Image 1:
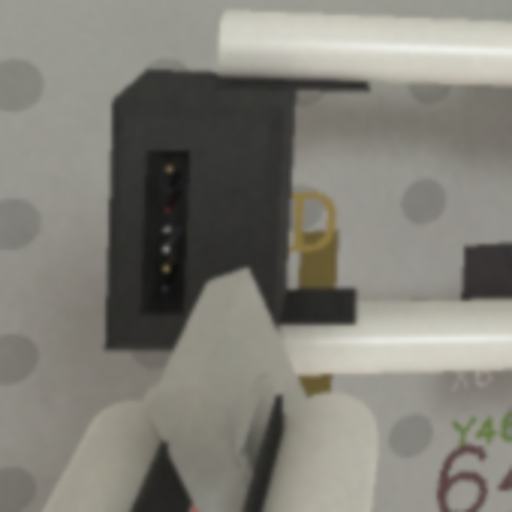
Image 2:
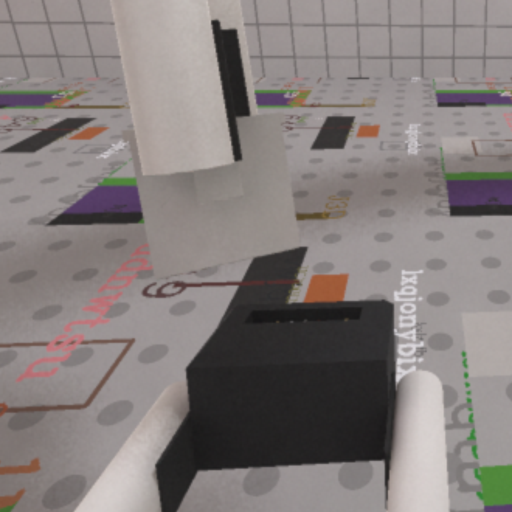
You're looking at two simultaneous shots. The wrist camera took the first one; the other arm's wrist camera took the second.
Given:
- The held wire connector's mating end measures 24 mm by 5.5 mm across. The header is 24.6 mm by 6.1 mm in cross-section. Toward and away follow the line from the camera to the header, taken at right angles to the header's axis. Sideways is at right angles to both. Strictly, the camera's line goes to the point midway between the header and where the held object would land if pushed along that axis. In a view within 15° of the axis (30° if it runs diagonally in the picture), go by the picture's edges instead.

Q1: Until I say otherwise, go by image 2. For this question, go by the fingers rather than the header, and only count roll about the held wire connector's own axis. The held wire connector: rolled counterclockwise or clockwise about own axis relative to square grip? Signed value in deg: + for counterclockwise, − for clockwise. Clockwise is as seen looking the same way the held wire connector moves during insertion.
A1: 19
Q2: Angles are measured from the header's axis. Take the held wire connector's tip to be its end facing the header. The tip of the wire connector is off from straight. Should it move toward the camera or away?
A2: away
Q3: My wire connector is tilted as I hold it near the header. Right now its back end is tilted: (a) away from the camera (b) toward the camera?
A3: a
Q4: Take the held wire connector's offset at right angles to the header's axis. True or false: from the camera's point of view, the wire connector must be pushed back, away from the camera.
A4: True
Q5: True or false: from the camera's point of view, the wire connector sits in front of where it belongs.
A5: True
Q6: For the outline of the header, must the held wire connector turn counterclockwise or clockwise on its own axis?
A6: Clockwise
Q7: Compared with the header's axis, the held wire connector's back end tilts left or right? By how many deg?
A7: 5° left
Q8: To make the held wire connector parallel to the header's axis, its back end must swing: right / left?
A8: Right
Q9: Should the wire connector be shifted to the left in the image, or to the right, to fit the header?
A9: It should be shifted to the right.
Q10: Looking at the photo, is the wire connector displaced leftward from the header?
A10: Yes
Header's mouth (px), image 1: [165, 233]
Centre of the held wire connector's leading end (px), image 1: [264, 352]
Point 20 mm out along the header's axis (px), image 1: [132, 289]
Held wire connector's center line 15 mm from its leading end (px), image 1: [239, 425]
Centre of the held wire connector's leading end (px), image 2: [231, 260]
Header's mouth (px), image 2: [304, 315]
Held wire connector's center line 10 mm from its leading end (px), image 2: [221, 206]
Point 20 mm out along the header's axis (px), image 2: [299, 228]
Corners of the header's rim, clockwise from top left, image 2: [251, 310], [362, 306], [359, 319], [242, 323]
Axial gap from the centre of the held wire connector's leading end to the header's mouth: 19.5 mm
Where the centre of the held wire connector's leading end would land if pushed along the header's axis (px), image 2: [239, 357]
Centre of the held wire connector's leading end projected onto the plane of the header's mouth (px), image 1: [279, 290]
